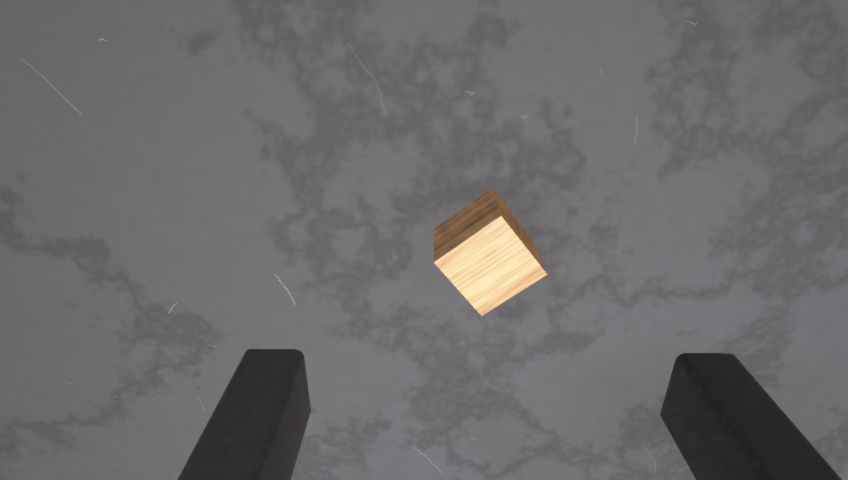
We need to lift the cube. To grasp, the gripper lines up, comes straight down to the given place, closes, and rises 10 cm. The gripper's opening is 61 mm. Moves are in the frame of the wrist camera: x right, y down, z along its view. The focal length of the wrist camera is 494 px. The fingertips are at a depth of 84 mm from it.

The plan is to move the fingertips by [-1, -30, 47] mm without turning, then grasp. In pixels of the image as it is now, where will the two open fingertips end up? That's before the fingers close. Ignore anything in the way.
[346, 218] and [577, 220]

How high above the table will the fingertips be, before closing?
18 mm

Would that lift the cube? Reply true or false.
false
